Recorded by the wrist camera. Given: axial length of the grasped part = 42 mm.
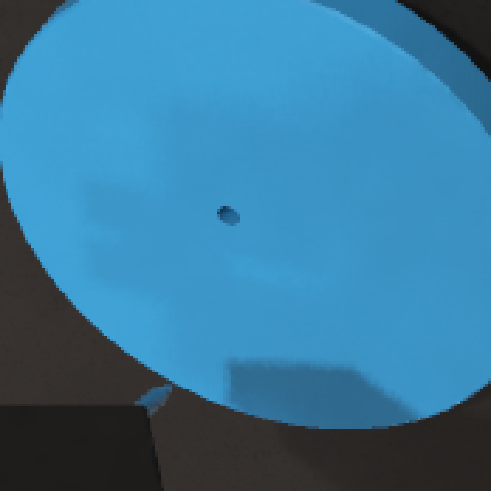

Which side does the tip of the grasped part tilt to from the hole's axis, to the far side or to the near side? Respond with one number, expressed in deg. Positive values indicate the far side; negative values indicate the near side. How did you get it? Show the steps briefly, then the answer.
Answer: If it were straight, the grasped part would be seen about 54° from end-on
It's seen about 38° from end-on
Its rear end leans 54 - 38 = 16° to the near side, so its tip points to the far side
So: 16
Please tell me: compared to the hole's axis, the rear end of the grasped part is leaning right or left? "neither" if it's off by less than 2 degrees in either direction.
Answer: left
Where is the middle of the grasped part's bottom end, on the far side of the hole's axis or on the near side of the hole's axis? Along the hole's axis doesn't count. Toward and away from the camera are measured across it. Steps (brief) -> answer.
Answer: Tip at (172, 385), hole at (228, 215)
Gap along the axis ≈ 31.0 mm
Pushed straight in, it lands at (282, 205)
Its miss has a component of 36.5 px to the near side
Scale that way ≈ 5.84 px/mm
Offset = 36.5 / 5.84 = 6.2 mm
So: near side
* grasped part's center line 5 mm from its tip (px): (149, 403)
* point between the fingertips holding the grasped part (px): (35, 468)
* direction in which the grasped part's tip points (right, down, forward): [0.58, -0.39, 0.72]
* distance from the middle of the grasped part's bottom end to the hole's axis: 7.9 mm
